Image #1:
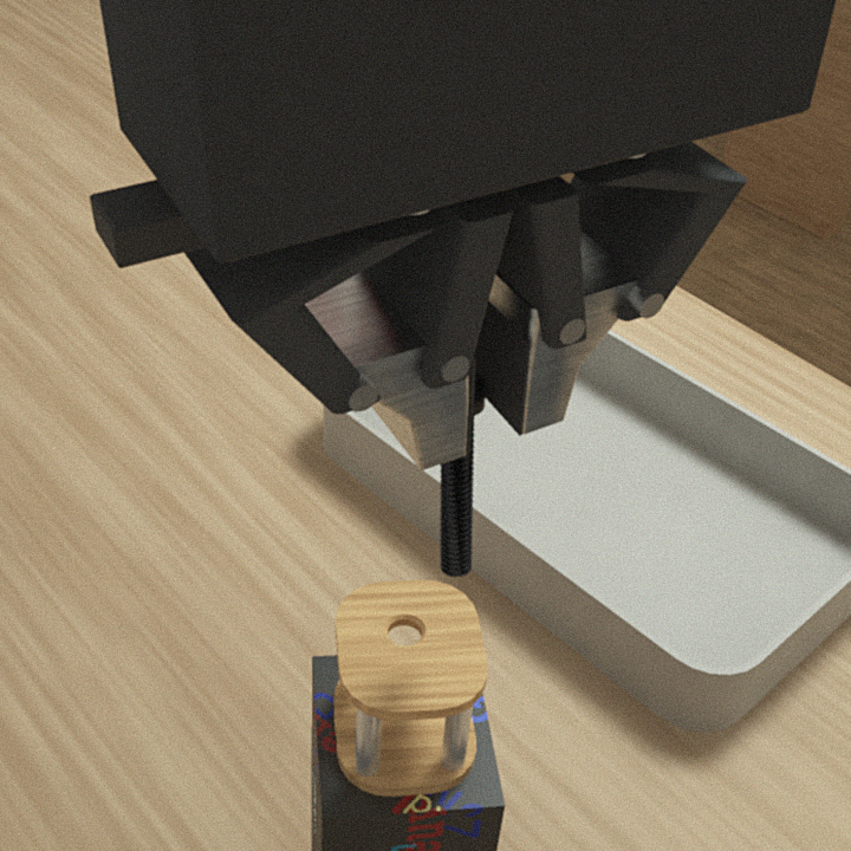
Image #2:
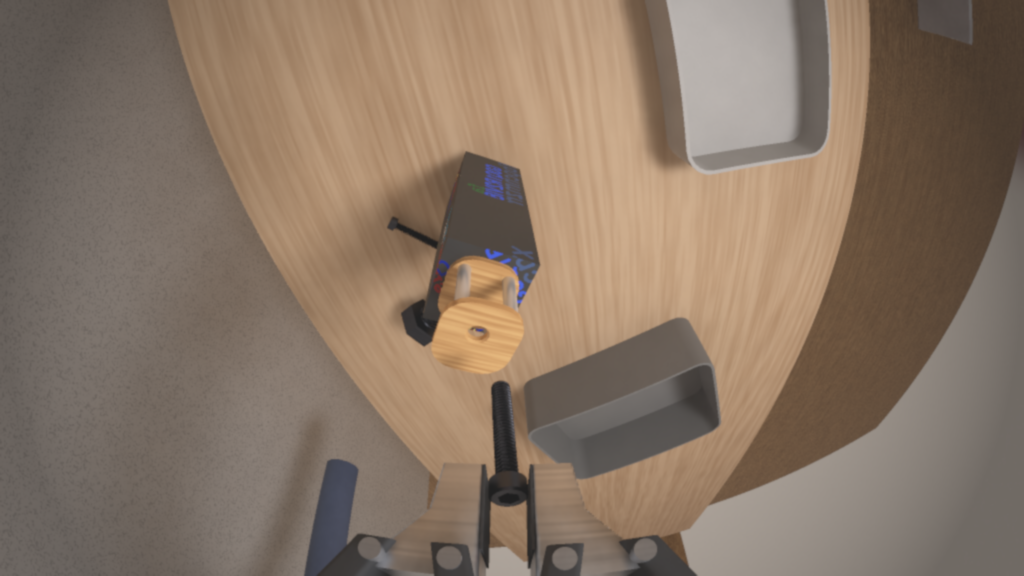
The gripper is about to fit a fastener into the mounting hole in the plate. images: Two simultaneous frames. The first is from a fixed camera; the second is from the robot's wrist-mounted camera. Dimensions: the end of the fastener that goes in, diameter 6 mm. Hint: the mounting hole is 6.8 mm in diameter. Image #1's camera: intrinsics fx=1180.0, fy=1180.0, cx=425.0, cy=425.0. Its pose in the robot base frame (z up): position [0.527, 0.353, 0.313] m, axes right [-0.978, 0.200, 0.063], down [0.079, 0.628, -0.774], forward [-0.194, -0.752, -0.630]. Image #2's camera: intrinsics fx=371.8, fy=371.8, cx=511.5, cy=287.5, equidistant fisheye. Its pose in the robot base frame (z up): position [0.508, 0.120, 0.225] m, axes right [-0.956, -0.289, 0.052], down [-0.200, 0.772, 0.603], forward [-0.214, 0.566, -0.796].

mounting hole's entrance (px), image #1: (405,629)
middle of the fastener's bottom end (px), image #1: (455,568)
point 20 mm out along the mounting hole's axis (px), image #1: (410,557)
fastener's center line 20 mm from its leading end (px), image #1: (456,476)
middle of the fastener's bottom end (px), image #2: (500,387)
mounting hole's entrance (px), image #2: (477,334)
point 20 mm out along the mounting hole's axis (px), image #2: (476,382)
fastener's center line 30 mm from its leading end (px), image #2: (506,467)
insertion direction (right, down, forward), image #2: [-0.05, -0.60, 0.80]
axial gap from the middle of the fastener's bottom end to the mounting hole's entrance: 18 mm
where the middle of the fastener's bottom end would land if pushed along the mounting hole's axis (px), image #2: (498,343)
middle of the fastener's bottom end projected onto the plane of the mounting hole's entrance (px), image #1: (448,634)

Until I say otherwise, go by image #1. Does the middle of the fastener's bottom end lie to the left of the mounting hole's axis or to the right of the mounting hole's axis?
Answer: right

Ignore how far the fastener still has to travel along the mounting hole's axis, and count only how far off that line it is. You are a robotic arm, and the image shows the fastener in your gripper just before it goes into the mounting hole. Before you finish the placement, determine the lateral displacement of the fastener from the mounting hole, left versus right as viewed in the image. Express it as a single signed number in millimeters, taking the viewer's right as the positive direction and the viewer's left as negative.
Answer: +8 mm

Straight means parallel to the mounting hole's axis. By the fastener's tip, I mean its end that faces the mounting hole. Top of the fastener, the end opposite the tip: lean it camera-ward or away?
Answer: Camera-ward

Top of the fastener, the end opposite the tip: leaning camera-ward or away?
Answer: Away

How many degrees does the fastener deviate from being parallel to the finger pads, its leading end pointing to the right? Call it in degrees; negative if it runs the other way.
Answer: -4

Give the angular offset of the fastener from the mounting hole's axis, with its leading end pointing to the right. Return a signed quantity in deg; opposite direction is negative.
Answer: 4

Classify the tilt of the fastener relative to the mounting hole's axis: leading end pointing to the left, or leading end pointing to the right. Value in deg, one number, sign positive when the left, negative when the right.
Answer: -4

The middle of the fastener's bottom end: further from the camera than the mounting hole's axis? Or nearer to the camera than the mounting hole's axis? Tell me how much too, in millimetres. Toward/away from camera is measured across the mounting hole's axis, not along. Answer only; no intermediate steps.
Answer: 0 mm
